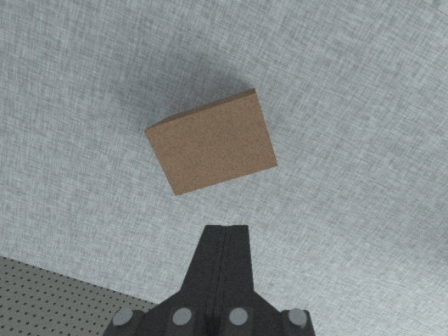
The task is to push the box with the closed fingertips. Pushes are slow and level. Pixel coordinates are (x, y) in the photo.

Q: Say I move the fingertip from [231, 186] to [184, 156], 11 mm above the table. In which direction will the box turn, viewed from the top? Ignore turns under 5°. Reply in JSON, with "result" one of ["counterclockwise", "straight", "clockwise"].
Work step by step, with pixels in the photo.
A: In the photo, it goes mostly left.
The center of mass is at [217, 138]. Projected to the push's height, it's at [219, 133].
The push's line passes below the center of mass.
Pushing left, below the center of mass, turns it clockwise.
Answer: {"result": "clockwise"}
